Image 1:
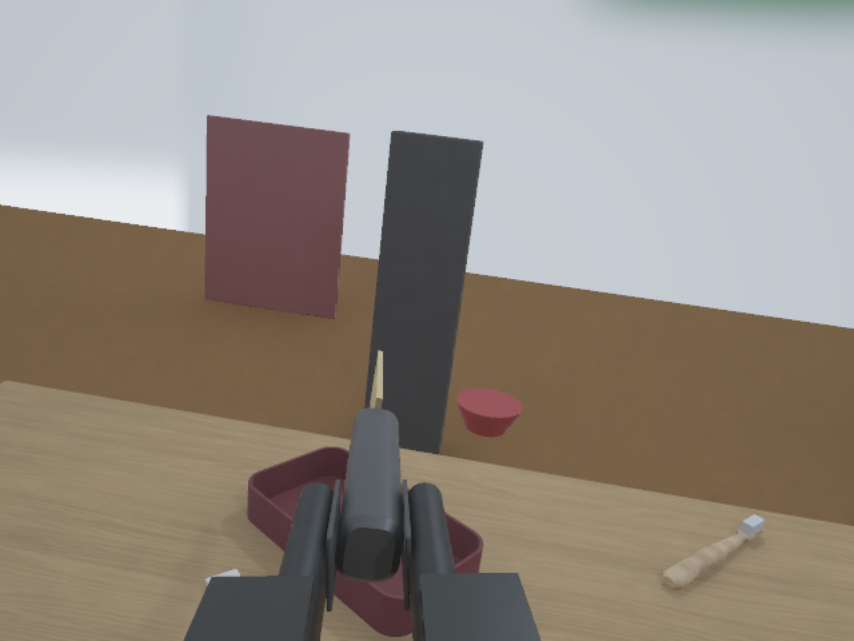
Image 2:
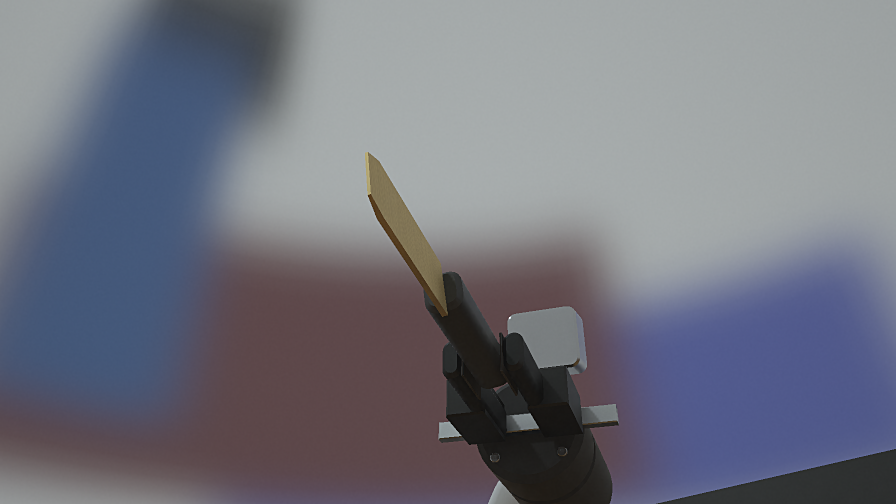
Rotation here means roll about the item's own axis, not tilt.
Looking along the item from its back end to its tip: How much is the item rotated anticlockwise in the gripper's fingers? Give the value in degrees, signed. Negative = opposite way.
-8
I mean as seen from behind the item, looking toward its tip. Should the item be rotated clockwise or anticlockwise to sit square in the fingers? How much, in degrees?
8° anticlockwise
